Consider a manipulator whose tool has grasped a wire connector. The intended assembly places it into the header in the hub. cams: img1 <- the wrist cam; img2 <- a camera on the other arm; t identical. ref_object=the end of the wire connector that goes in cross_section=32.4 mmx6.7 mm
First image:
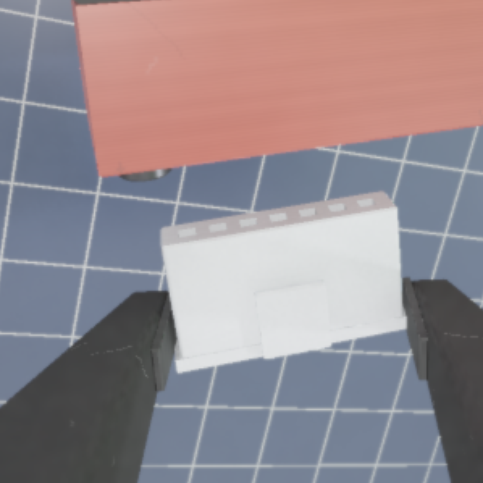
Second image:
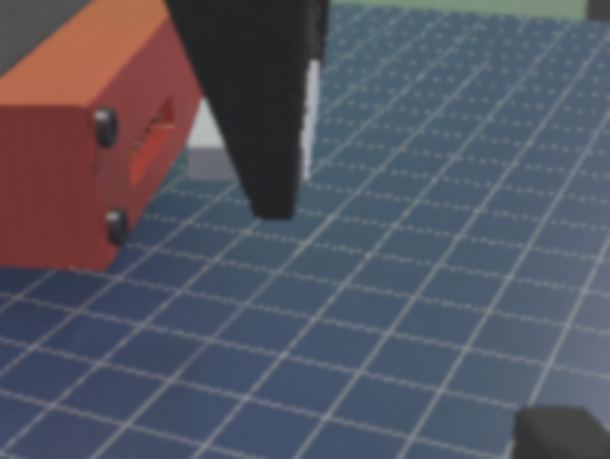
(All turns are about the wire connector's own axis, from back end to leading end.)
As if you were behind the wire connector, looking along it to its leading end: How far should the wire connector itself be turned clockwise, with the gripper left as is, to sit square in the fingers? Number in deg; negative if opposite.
-10
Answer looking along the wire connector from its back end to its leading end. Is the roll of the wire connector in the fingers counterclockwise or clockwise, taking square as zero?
clockwise
